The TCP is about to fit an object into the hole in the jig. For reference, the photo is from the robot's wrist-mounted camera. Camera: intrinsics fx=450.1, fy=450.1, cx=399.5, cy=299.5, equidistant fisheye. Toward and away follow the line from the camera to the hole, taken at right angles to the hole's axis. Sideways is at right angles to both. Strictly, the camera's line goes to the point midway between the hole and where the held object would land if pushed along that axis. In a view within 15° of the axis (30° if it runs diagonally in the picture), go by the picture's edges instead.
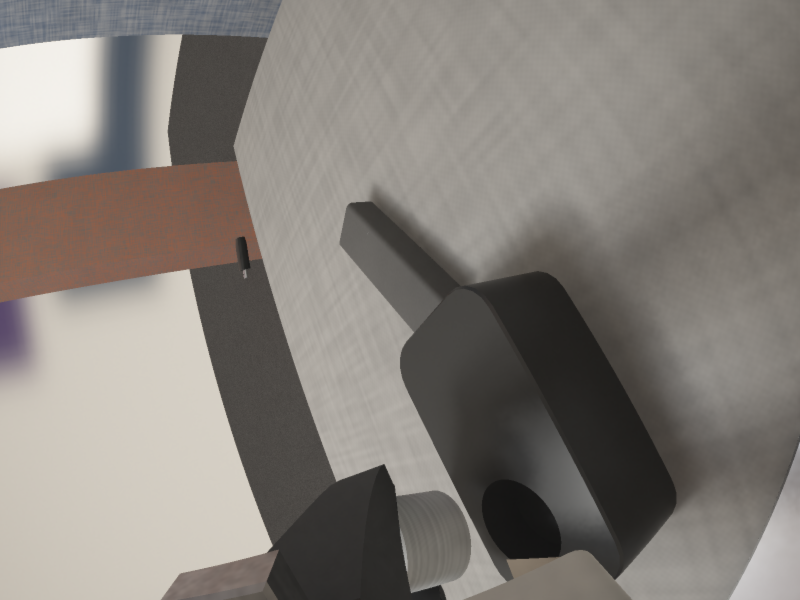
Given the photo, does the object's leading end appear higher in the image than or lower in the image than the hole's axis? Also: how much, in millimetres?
higher, 9.6 mm

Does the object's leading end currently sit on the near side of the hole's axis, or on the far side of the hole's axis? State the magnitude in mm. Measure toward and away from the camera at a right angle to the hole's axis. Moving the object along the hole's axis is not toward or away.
far side, 15.6 mm

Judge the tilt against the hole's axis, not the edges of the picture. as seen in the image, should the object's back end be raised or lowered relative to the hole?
it should be lowered.

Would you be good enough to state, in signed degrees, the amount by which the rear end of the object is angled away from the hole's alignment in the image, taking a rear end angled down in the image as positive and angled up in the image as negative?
-13°

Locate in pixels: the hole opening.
(518, 526)

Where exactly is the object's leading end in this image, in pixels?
(439, 536)

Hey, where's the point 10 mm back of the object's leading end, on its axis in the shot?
(410, 542)

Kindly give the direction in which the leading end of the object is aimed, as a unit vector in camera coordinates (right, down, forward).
[0.85, 0.10, 0.51]

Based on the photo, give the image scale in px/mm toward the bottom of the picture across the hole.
3.5

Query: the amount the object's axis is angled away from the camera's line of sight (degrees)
55 degrees

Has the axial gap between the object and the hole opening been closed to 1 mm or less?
no

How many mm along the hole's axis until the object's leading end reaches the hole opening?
13.9 mm

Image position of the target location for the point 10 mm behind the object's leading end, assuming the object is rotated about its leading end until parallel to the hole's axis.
(411, 551)

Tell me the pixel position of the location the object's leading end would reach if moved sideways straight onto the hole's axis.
(482, 550)

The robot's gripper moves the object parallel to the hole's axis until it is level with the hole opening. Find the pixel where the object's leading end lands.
(475, 516)
